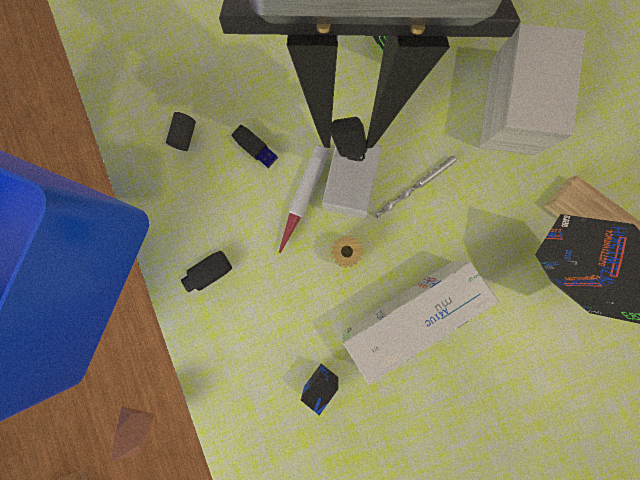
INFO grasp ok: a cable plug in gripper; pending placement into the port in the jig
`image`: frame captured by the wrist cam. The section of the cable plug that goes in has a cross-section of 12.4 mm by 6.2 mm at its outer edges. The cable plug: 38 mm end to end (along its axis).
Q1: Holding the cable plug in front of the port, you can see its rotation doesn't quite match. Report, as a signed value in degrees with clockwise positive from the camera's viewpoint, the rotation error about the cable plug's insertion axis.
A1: -13.0 degrees
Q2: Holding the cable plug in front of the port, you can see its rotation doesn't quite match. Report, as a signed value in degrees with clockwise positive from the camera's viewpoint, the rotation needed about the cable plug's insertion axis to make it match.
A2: +13.0 degrees
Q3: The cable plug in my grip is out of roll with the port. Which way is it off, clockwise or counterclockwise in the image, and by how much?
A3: Counterclockwise, by 13.0°.
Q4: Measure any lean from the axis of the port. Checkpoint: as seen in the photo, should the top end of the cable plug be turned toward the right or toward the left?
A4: right
